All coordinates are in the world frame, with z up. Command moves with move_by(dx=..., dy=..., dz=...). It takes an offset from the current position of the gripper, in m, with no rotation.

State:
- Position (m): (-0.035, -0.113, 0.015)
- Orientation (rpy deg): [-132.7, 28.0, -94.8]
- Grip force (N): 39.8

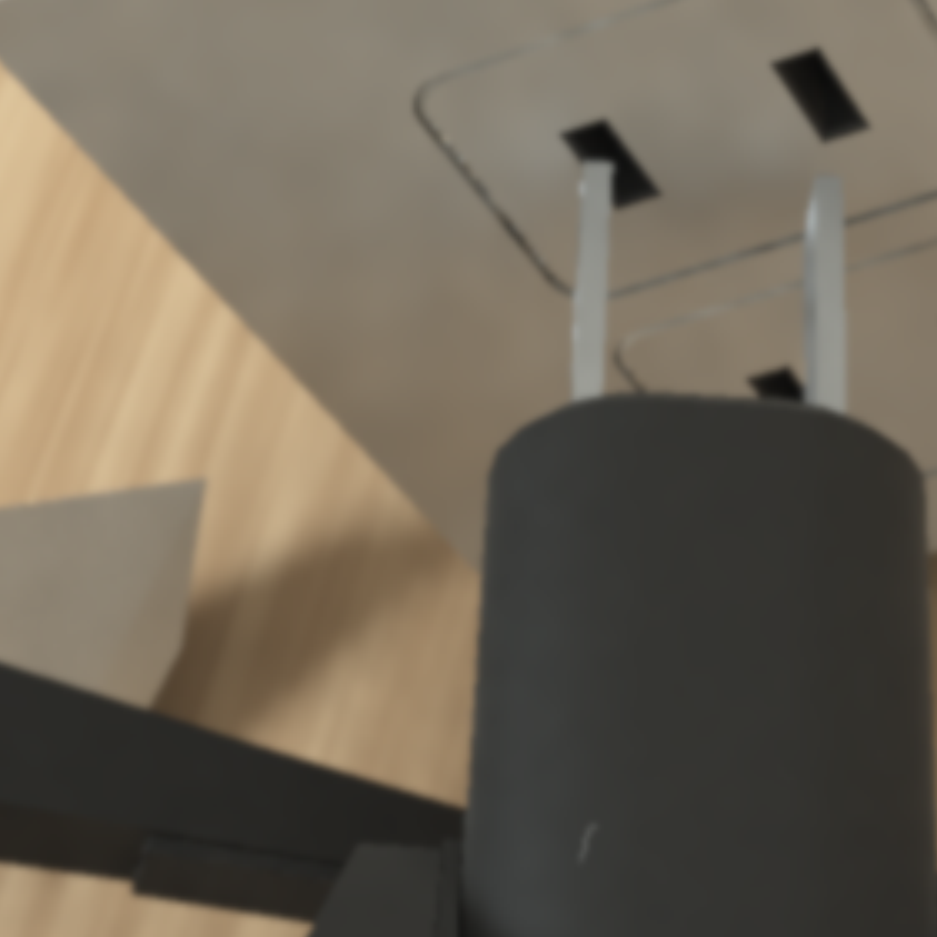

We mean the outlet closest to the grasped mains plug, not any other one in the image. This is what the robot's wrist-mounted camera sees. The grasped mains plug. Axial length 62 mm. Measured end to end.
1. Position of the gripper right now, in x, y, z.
(-0.035, -0.113, 0.015)
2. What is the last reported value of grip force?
39.8 N
